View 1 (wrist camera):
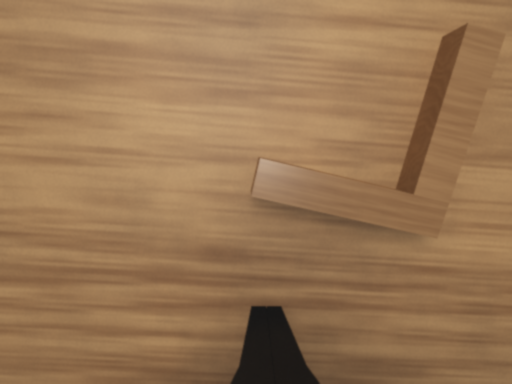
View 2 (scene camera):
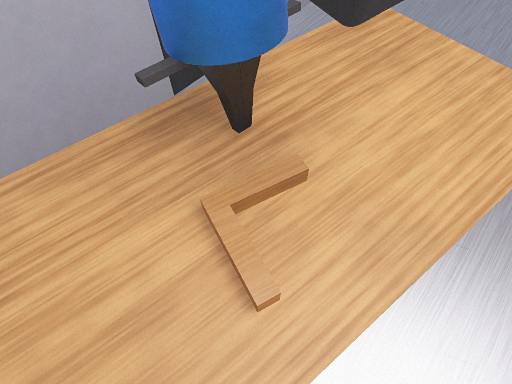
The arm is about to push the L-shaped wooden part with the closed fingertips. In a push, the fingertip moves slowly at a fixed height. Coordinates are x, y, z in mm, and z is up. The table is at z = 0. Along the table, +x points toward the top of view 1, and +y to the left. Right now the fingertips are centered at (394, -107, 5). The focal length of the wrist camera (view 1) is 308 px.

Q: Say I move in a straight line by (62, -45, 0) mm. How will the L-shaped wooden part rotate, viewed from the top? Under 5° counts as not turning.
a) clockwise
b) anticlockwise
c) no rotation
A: c

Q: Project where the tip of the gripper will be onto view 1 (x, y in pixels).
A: (372, 176)

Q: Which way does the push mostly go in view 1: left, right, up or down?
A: up
